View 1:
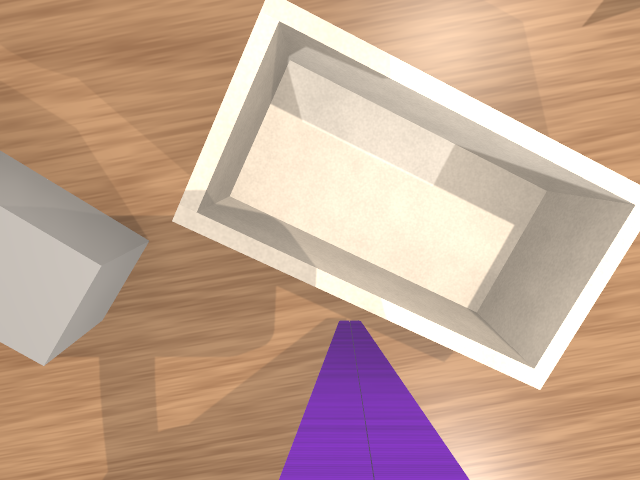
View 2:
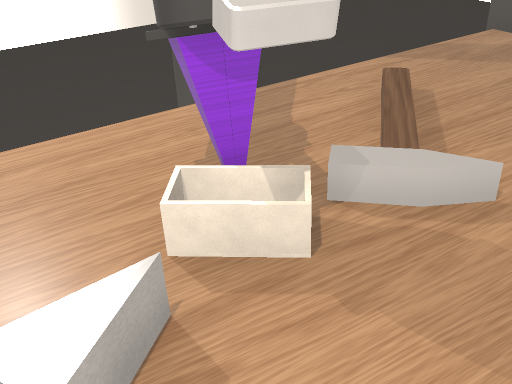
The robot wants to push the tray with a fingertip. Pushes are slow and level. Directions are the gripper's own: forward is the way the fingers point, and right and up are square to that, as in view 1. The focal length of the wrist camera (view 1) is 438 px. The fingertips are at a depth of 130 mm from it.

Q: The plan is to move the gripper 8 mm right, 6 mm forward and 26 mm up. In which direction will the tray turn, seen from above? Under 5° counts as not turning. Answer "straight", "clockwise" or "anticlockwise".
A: straight

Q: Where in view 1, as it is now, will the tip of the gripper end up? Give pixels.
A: (380, 235)

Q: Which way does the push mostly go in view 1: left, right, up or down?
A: up

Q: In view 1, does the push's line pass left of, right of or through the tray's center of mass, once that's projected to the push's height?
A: Through it

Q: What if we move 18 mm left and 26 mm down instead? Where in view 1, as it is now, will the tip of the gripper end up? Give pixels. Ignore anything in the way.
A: (290, 391)
